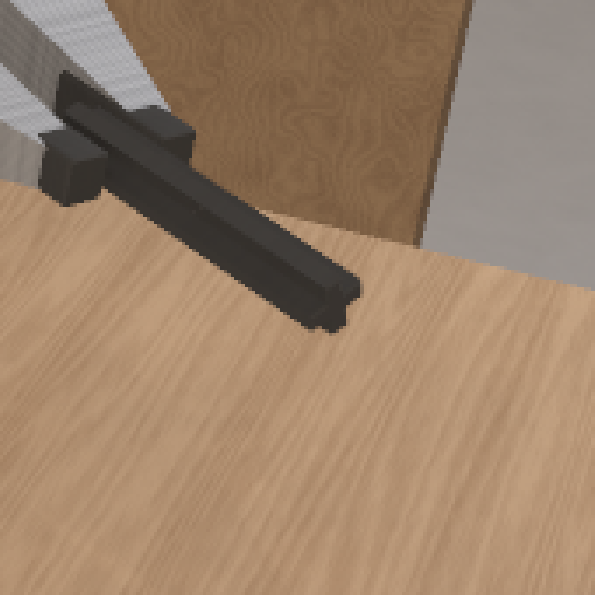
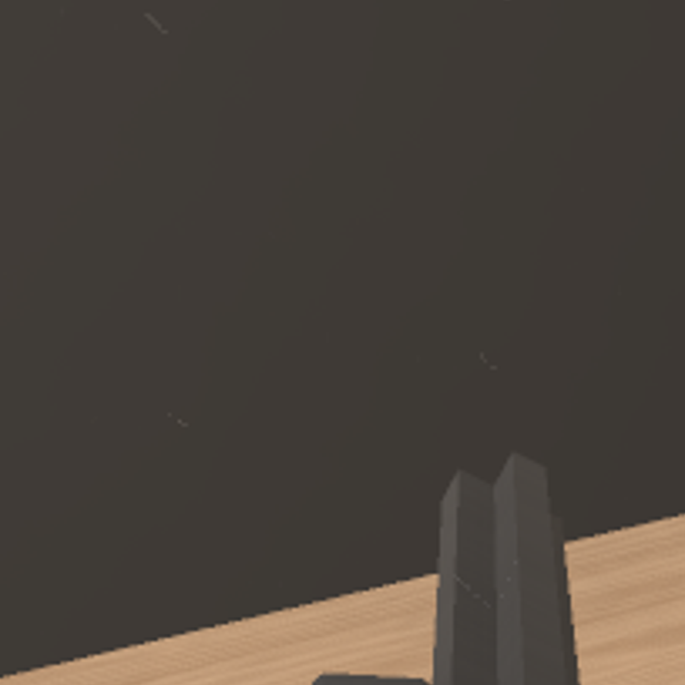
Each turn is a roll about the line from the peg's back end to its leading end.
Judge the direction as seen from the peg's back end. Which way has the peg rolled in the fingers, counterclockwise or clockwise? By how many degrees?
clockwise, 23.6 deg

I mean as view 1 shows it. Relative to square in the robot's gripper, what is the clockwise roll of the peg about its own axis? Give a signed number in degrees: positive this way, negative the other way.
-23.6

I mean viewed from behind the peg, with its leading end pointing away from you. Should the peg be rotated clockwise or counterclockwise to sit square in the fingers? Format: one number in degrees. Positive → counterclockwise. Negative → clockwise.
23.6
